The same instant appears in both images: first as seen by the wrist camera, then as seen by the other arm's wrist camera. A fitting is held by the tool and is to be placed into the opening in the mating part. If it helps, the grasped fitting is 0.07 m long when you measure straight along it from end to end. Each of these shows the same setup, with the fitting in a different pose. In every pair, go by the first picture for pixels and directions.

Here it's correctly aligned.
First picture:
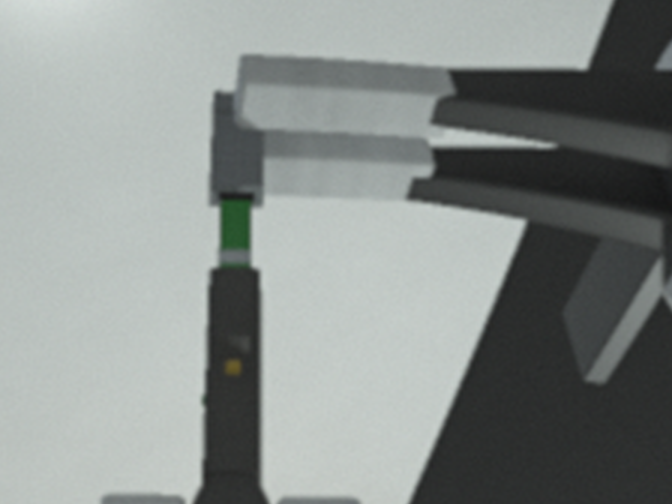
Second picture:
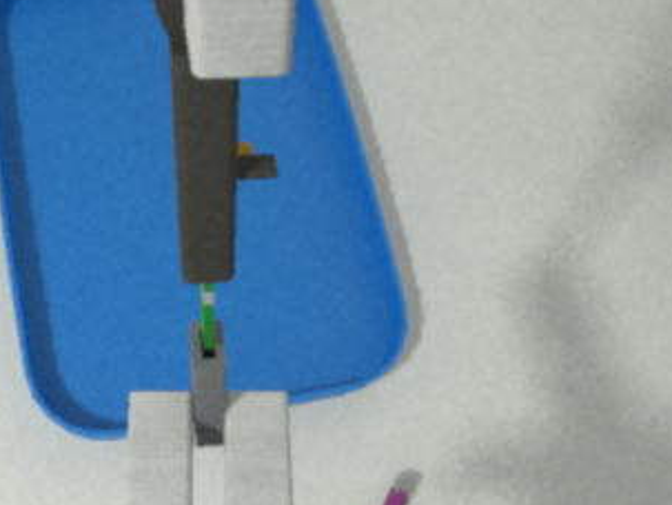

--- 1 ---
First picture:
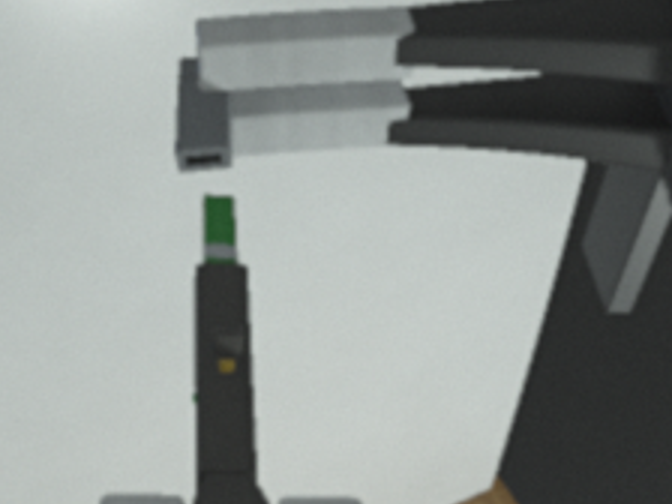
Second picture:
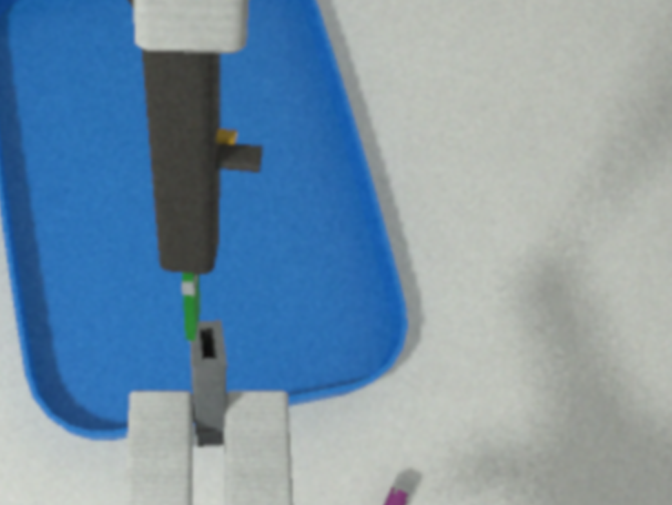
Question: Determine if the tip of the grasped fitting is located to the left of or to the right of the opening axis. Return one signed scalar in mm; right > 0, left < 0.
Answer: 2.3
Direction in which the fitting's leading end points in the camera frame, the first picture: [-0.03, -0.89, 0.45]

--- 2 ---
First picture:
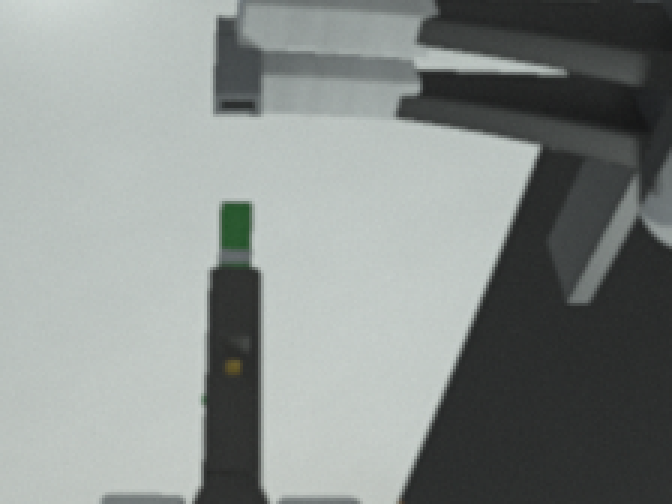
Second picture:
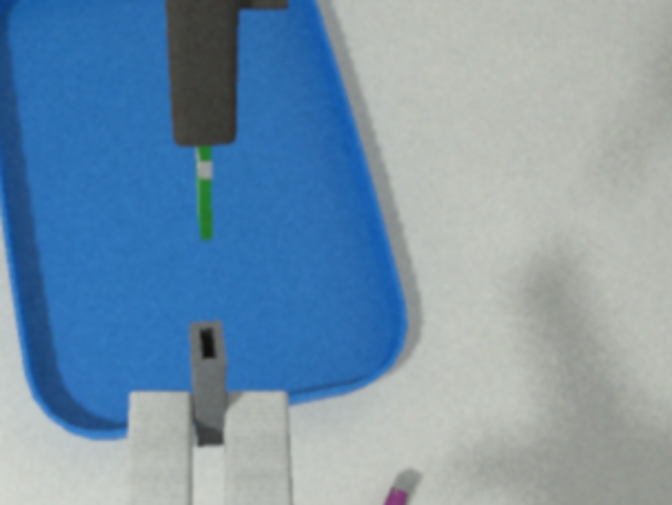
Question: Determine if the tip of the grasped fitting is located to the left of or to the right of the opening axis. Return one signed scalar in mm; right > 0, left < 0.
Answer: 0.1
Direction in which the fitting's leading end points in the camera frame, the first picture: [0.01, -0.88, 0.48]

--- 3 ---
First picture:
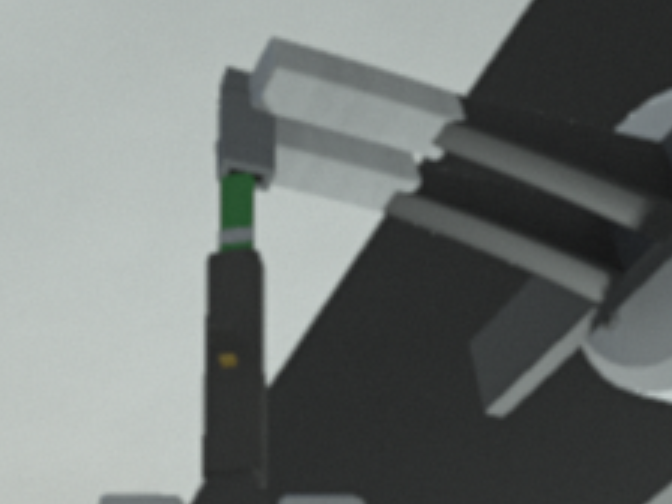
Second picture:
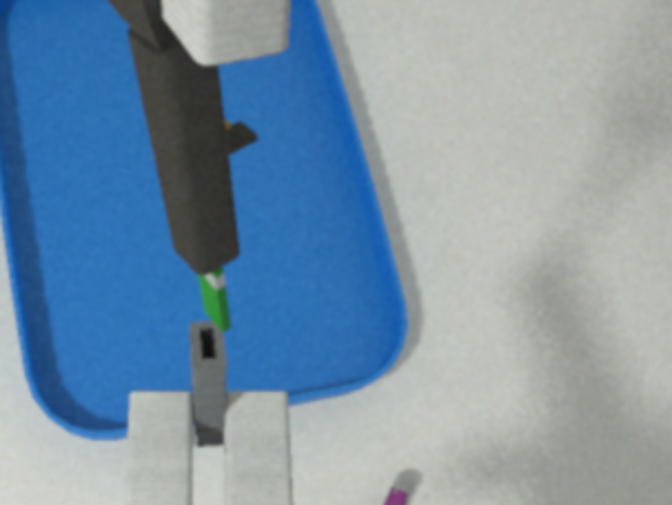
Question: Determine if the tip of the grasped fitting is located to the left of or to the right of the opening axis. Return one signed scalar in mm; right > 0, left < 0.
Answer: -1.3
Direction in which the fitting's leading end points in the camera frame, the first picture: [0.01, -0.92, 0.38]
